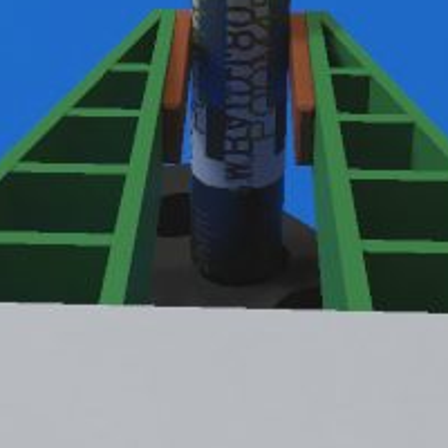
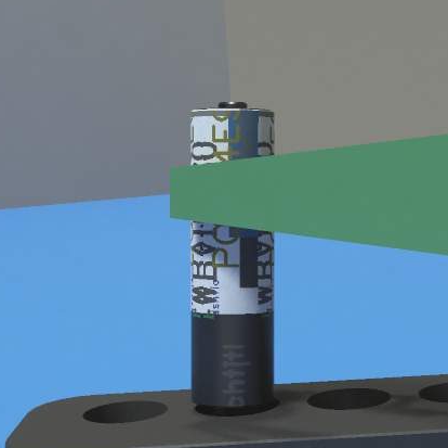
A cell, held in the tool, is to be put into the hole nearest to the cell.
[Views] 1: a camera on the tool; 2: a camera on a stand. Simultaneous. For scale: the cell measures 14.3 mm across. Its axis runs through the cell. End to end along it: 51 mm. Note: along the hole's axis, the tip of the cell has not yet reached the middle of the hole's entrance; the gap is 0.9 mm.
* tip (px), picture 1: x=236, y=256
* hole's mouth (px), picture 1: x=244, y=260
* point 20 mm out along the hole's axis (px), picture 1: x=231, y=147
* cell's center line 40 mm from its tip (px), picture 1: x=240, y=17
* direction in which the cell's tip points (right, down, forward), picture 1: [0.00, 0.93, 0.38]
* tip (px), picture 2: x=232, y=401
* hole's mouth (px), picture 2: x=237, y=405
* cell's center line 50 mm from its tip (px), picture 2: x=232, y=110
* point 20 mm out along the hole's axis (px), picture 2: x=229, y=291
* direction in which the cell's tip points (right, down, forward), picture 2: [0.00, 1.00, 0.04]
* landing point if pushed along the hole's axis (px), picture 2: x=233, y=406
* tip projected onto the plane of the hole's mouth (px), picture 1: x=236, y=261
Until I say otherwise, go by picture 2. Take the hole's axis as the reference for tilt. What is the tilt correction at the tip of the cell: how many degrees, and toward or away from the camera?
5° away from the camera
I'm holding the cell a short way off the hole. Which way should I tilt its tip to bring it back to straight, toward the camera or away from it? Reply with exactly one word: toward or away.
away
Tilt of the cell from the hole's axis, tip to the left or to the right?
left
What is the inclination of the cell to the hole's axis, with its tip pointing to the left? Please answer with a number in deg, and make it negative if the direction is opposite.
4
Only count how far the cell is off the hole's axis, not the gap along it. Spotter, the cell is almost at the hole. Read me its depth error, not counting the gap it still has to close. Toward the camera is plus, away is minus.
+1 mm
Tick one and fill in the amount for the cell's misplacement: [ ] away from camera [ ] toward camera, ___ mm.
Toward camera, 1 mm
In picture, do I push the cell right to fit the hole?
Yes
